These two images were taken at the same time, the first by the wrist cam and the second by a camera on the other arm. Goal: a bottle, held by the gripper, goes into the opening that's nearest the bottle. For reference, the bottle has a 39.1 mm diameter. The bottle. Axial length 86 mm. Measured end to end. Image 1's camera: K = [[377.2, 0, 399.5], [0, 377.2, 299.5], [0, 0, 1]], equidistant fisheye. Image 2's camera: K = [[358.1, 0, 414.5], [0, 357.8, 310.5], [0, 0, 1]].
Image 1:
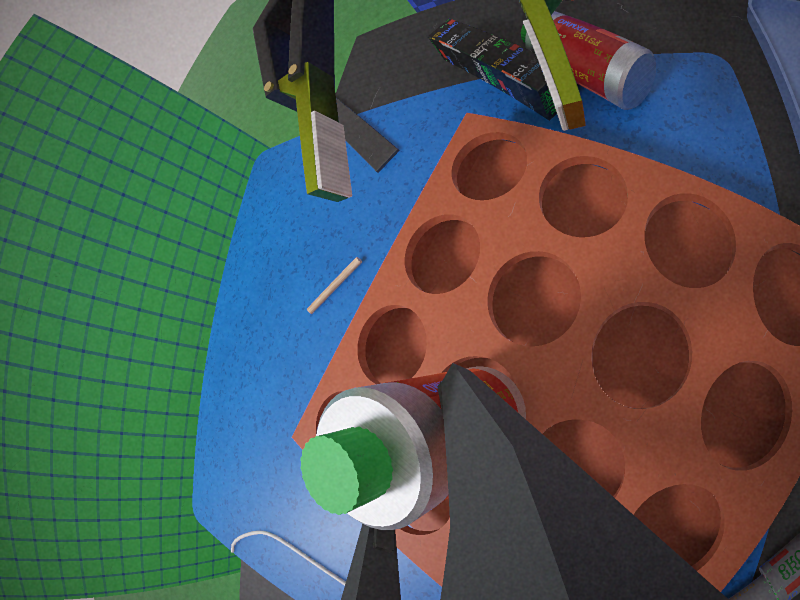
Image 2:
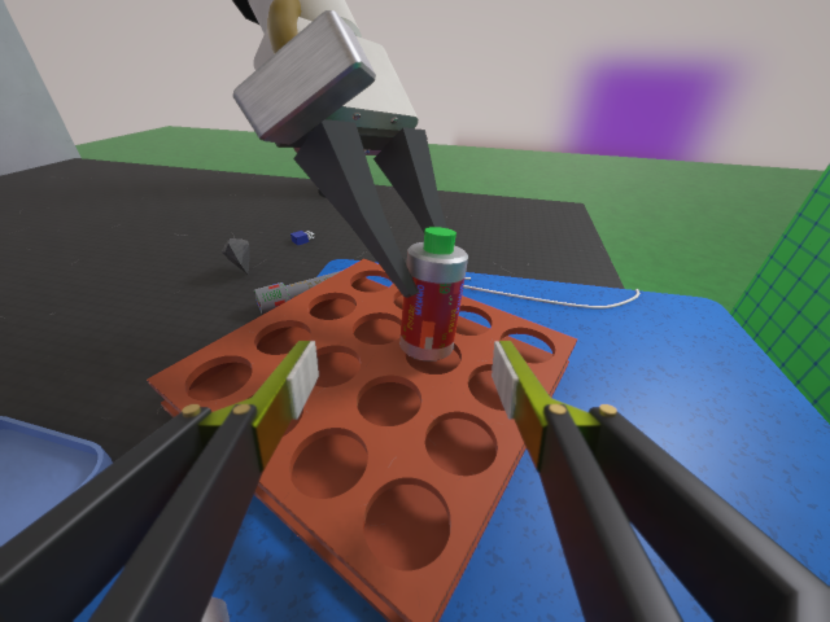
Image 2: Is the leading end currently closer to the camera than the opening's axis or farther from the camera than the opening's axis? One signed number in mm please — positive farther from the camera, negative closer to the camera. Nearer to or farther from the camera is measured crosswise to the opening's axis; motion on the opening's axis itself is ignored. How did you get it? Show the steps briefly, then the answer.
Image 2: leading end at [426, 347], opening at [433, 354]
Image 1: leading end at [482, 412], opening at [472, 403]
Let g be the gap along the axis, d the offset away from image 2's camera, and s the offset to the right in image 2
s ≈ -5.7 mm
In image 2 it looks 4.6 mm out along the axis: 0.74 g + 0.68 d + 0.01 s = 4.6
In image 1 it looks 3.9 mm across the axis (down is positive): 1.0 d - 0.06 s = 3.9
Solving: g = 3.0 mm, d = 3.6 mm
So: +3.6
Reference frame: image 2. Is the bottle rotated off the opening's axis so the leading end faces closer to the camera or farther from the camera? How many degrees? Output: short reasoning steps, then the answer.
If it were straight, the bottle would be seen about 48° from end-on
It's seen about 57° from end-on
Its tail end leans 57 - 48 = 9° farther from the camera, so its leading end points closer to the camera
So: 9° closer
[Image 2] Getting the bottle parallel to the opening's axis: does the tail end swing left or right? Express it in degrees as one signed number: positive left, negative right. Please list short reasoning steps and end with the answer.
Leading end at [426, 347]
50 mm back along its center line: [433, 284]
If it were straight, that would be at [429, 289]
The difference has a component of 4.5 px right
At about 1.52 px/mm, that's 4.5 / 1.52 = 3.0 mm
Its tail end leans asin(3.0 / 50) = 3° that way, so its leading end points left
So: +3
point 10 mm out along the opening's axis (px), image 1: [463, 404]
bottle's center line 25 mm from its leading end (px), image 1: [454, 425]
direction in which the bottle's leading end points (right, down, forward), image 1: [0.59, 0.07, 0.81]
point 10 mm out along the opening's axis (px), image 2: [434, 343]
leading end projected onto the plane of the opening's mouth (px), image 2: [425, 350]
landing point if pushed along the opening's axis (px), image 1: [484, 412]
